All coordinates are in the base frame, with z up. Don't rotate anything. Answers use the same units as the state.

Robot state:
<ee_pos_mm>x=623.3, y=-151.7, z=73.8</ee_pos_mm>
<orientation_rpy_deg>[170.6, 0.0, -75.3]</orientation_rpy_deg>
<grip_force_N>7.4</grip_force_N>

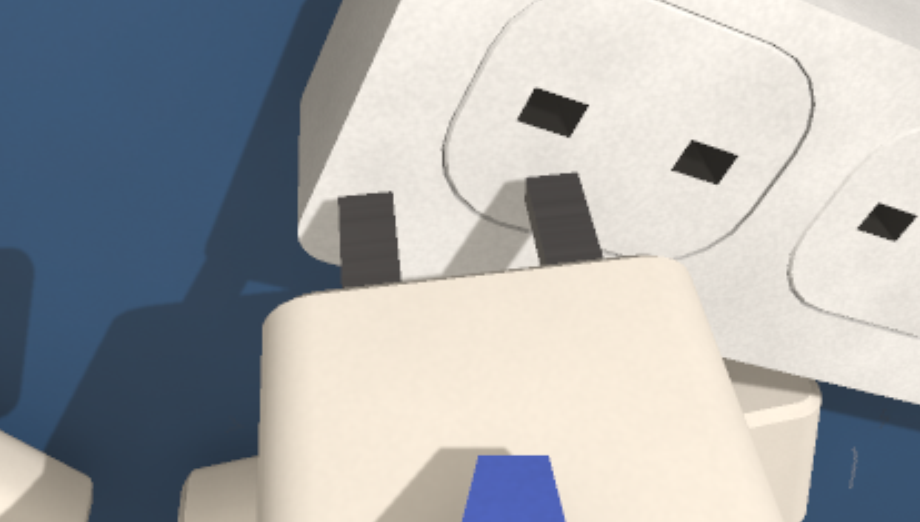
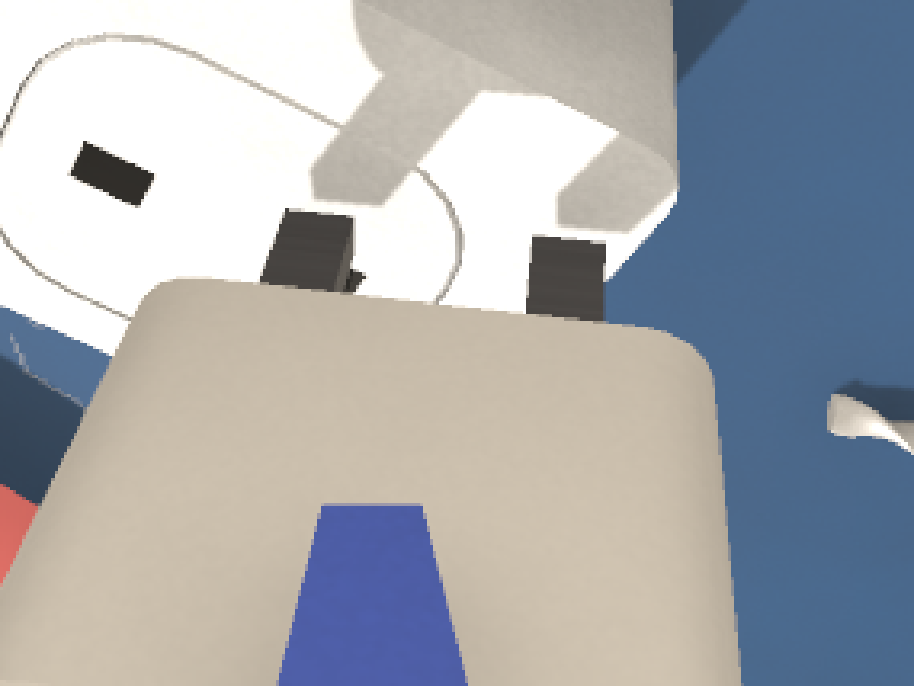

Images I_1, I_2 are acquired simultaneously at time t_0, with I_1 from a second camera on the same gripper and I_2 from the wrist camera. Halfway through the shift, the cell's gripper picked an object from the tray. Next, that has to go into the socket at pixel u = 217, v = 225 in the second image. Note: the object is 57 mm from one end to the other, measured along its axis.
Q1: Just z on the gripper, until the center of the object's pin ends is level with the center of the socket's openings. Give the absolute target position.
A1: x=623.3, y=-151.7, z=71.3
